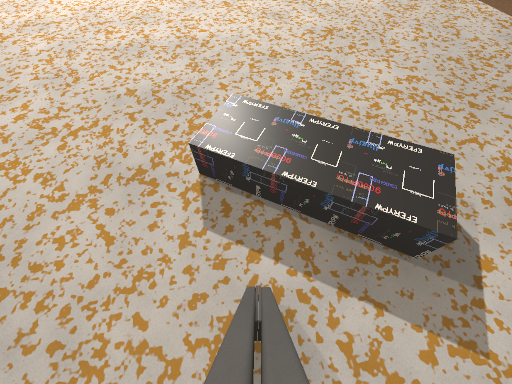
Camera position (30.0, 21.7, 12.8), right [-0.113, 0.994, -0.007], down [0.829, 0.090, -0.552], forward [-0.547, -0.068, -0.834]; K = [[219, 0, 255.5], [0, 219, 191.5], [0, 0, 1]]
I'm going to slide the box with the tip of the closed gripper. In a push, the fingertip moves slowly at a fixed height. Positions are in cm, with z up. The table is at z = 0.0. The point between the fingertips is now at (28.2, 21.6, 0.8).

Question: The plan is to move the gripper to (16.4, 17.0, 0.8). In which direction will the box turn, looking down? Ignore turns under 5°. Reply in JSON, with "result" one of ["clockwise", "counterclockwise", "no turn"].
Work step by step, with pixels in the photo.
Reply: The push goes from (258, 293) to (218, 128).
In the photo, it goes mostly up.
The center of mass is at (312, 165). Projected to the push's height, it's at (310, 171).
The push's line passes left of the center of mass.
Pushing up, left of the center of mass, turns it clockwise.
Answer: {"result": "clockwise"}
